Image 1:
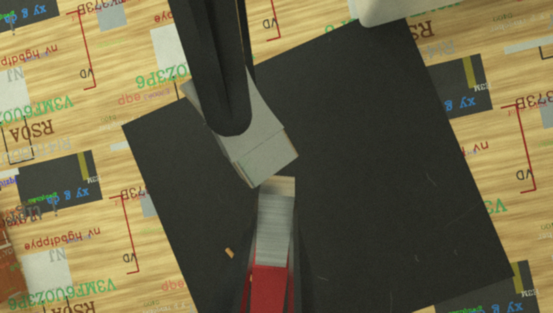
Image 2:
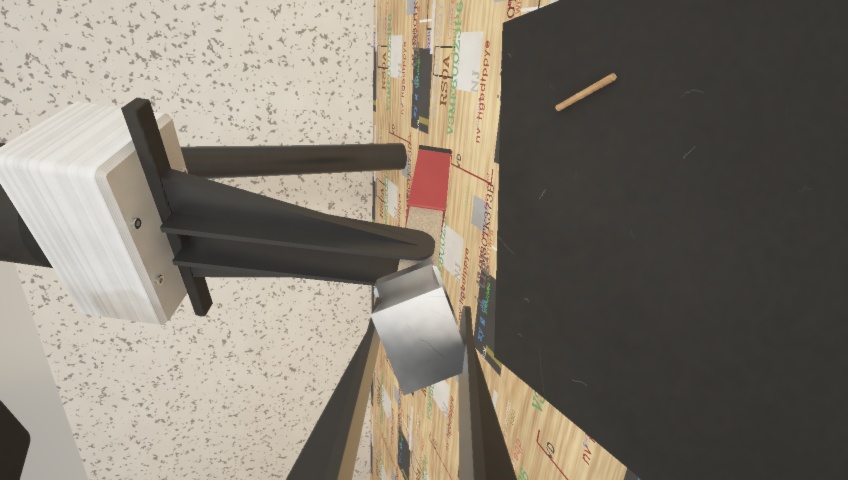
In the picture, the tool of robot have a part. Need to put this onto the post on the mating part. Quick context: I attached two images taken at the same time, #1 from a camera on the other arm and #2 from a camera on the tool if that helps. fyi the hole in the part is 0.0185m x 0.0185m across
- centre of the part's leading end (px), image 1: (267, 166)
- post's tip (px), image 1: (277, 184)
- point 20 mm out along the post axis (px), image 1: (280, 149)
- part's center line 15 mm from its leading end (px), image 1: (251, 141)
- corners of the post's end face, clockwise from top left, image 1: (262, 174), (294, 177), (294, 196), (258, 193)
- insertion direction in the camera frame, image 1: [-0.07, 0.88, 0.47]
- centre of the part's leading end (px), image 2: (414, 297)
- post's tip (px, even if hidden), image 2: (414, 289)
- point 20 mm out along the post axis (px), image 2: (409, 325)
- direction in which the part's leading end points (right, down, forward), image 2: [-0.07, -0.13, 0.99]
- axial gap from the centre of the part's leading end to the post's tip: 10 mm
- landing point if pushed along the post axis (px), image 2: (417, 280)
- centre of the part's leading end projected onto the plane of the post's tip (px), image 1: (266, 183)
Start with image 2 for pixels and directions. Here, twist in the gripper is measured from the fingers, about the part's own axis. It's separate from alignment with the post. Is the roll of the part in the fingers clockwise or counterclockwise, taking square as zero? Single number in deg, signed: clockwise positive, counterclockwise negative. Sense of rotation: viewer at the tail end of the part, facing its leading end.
-26
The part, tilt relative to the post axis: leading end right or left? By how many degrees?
left, 5°
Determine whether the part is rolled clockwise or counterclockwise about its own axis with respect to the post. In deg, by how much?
counterclockwise, 27°
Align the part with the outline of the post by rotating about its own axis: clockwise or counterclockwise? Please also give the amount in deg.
clockwise, 27°
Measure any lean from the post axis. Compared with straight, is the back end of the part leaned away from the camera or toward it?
Toward the camera
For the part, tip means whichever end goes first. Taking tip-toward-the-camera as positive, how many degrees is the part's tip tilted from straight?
-34 degrees
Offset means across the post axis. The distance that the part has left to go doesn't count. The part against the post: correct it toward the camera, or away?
away
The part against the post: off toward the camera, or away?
toward the camera
